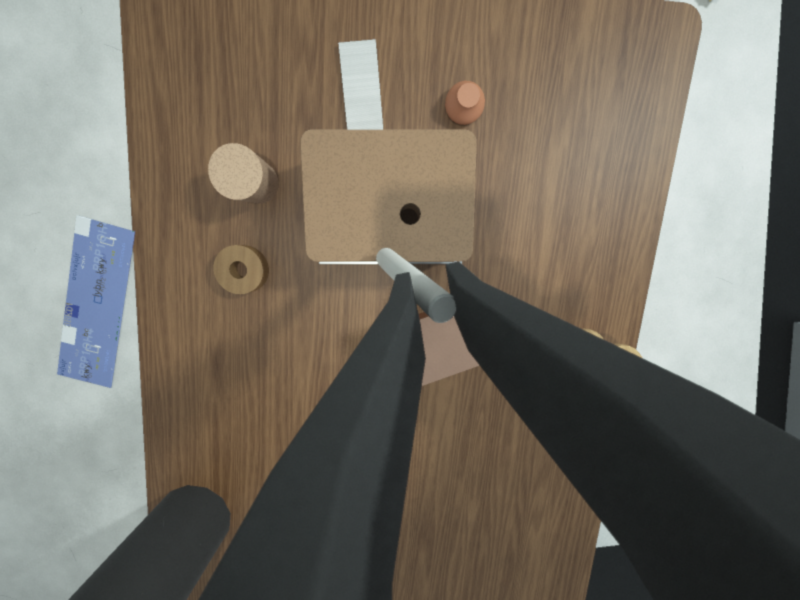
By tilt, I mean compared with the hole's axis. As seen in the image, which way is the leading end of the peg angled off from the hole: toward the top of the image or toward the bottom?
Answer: top
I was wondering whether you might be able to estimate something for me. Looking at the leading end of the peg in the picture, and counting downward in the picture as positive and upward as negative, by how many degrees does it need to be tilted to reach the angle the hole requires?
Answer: +11°
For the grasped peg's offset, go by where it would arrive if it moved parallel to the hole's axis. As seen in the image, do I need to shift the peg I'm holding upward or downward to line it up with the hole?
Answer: upward
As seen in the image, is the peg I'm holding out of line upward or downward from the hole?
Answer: downward
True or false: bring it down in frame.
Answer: False
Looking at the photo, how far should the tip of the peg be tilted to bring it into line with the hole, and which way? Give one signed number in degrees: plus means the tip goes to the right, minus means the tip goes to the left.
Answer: 17°
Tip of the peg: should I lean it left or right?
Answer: Right.
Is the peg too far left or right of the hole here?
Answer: left
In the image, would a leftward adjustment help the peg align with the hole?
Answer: No
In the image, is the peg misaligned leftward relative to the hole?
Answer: Yes
